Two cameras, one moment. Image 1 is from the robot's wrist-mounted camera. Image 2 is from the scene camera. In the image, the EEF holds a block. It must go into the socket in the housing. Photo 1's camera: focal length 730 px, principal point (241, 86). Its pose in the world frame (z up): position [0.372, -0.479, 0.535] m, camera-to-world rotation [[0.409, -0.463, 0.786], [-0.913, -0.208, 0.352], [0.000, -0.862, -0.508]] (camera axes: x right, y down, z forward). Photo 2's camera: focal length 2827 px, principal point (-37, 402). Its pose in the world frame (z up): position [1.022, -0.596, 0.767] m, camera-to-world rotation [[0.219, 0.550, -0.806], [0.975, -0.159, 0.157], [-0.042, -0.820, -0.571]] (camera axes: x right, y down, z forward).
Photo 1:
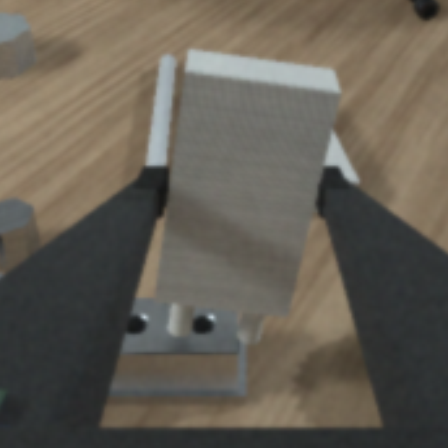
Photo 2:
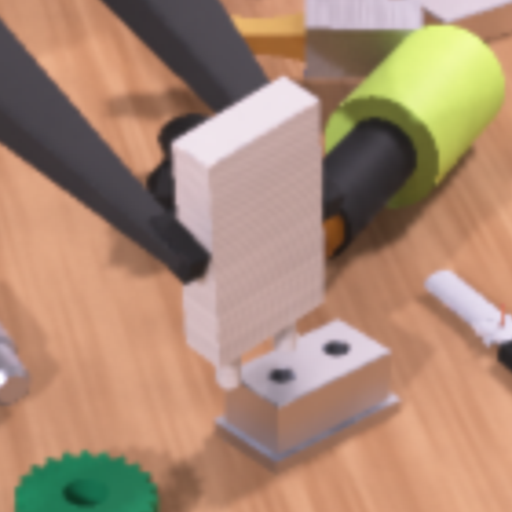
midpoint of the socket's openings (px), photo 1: (169, 324)
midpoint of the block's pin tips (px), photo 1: (214, 334)
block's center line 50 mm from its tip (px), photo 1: (244, 169)
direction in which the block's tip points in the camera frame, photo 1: [-0.15, 0.90, 0.41]
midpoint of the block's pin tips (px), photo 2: (257, 363)
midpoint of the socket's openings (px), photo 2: (308, 361)
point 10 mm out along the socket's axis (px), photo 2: (310, 326)
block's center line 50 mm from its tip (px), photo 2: (250, 206)
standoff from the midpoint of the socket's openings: 2.0 mm
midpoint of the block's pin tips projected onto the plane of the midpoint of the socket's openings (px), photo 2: (257, 370)
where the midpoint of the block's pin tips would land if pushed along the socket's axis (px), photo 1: (214, 339)

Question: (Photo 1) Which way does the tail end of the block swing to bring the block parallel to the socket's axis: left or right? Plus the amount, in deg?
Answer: left, 9 deg

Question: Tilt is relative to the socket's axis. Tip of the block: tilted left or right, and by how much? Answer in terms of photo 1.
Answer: Left by 9°

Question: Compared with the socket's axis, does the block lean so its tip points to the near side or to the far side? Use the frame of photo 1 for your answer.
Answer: near side

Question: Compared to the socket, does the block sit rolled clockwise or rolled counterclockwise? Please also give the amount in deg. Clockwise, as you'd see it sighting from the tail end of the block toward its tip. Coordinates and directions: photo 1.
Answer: 0 deg

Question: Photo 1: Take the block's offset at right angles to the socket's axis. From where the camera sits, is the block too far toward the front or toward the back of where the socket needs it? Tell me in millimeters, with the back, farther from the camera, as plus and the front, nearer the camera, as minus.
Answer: -6.2 mm
